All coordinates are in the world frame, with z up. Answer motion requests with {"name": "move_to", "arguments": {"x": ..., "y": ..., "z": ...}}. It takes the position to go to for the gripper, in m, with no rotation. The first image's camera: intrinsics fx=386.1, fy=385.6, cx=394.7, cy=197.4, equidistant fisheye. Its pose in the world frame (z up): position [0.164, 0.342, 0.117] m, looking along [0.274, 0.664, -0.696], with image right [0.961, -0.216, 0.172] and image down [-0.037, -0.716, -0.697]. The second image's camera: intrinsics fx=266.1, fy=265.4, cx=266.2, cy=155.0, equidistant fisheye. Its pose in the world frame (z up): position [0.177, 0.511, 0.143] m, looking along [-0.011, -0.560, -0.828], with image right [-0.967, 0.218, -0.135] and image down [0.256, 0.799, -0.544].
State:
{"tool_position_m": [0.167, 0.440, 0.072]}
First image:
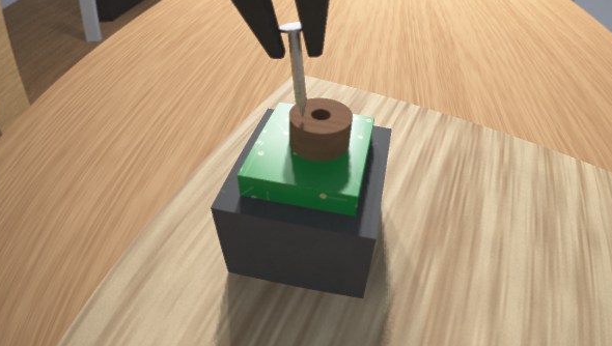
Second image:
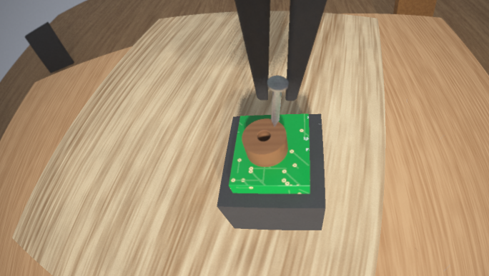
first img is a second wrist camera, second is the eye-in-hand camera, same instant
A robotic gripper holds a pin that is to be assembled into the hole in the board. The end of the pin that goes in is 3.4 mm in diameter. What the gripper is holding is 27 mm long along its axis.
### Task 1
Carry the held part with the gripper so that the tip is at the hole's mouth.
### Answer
{"name": "move_to", "arguments": {"x": 0.173, "y": 0.443, "z": 0.071}}
